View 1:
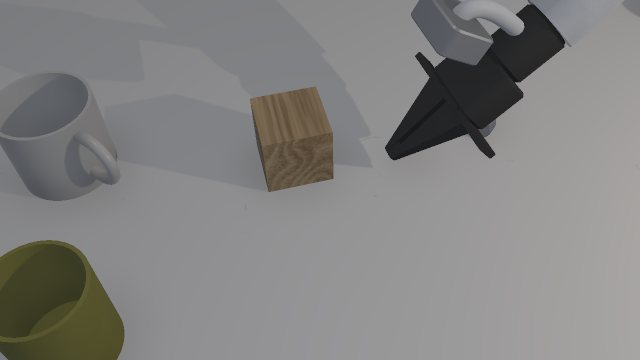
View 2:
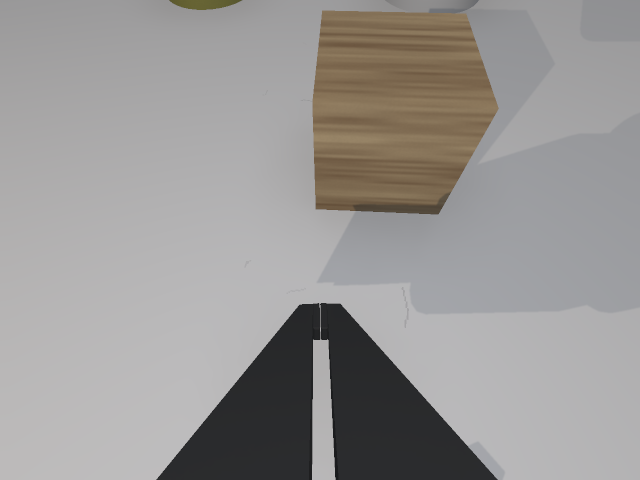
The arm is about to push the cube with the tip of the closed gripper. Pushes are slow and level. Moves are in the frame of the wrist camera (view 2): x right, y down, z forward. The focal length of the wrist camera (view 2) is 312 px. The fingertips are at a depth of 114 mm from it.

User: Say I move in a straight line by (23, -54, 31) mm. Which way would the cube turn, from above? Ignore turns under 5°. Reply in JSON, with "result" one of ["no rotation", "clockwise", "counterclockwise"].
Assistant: {"result": "no rotation"}
